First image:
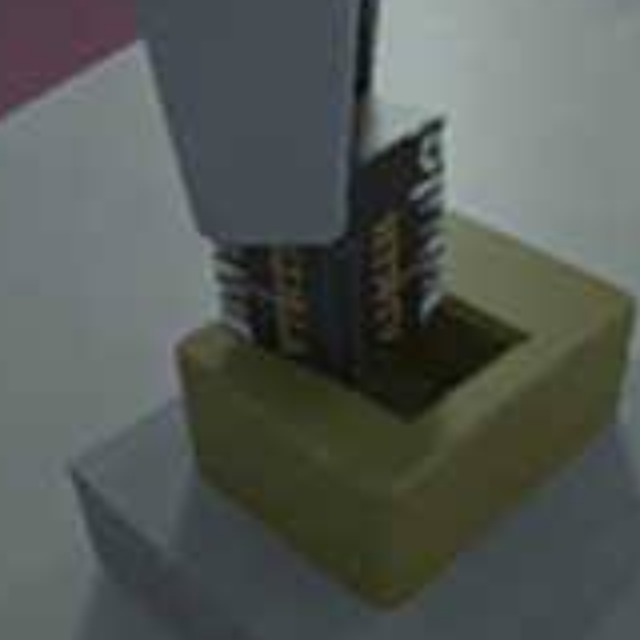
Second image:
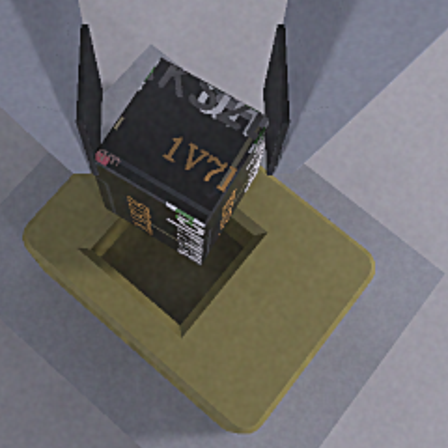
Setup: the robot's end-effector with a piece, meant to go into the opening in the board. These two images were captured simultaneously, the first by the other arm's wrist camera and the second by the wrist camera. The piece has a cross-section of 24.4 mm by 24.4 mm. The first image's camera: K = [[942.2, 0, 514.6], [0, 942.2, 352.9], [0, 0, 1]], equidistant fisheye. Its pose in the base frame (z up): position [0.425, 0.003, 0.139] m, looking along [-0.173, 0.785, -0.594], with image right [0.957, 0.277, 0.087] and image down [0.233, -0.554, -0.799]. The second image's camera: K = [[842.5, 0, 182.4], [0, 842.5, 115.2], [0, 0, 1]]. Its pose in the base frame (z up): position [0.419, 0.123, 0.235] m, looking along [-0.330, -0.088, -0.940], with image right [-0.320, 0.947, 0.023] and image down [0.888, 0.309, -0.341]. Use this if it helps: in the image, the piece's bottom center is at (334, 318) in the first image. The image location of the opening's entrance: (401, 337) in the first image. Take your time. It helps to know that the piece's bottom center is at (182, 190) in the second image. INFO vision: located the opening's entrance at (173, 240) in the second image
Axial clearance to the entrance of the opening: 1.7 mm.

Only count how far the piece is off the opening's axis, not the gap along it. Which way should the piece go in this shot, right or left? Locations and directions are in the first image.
It should go right.

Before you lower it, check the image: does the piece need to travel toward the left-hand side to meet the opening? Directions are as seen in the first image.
No

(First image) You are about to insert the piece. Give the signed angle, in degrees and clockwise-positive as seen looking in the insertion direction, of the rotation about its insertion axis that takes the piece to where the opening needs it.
+9°

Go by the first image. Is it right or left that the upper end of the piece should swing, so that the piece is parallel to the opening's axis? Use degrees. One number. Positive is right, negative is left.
+2

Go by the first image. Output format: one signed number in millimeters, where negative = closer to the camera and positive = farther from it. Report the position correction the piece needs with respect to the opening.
-3

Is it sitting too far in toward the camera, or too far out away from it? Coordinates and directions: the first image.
Too far out away from it

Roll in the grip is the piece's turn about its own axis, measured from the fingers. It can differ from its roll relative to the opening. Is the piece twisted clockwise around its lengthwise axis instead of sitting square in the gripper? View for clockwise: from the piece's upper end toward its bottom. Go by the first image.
yes
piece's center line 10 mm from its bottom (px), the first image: (330, 264)
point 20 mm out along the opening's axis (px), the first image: (404, 224)
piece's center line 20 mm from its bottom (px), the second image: (181, 161)
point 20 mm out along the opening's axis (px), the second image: (174, 219)
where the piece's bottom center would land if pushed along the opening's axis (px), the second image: (181, 192)
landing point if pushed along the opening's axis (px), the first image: (334, 327)
